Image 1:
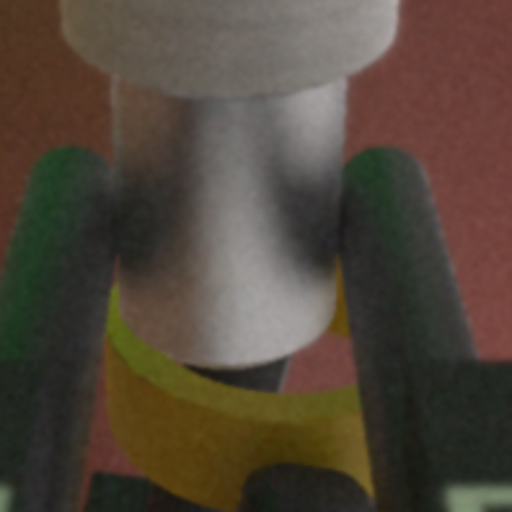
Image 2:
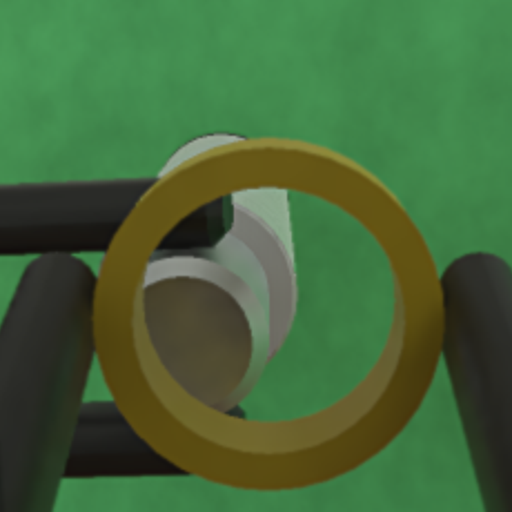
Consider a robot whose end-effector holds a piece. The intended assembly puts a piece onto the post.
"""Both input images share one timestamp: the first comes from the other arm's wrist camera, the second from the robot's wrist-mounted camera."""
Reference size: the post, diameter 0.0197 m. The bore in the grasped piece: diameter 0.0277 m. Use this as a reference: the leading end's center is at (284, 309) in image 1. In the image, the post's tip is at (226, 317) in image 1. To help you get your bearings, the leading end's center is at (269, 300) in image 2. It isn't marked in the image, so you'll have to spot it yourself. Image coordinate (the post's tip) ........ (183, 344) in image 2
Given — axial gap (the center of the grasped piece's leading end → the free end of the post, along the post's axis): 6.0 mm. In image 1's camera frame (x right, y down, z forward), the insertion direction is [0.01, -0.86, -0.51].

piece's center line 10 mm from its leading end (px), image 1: (281, 390)
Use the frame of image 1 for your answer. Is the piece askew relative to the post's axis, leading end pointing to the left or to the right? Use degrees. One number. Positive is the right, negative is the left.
0
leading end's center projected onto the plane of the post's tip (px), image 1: (285, 259)
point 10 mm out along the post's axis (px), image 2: (177, 365)
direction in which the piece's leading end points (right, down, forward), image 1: [0.01, -0.86, -0.51]
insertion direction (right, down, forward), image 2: [-0.01, -0.19, 0.98]
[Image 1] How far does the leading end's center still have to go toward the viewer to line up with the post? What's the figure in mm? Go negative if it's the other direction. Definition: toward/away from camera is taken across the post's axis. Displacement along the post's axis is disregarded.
+10.3
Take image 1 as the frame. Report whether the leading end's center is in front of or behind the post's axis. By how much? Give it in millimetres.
behind, 10.3 mm
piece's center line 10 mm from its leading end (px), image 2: (268, 320)
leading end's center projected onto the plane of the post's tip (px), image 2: (269, 290)
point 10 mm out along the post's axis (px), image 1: (226, 404)
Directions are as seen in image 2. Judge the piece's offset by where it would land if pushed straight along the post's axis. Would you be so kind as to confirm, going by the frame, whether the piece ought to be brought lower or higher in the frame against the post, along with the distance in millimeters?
Lower, 6.3 mm
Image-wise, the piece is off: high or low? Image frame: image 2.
High
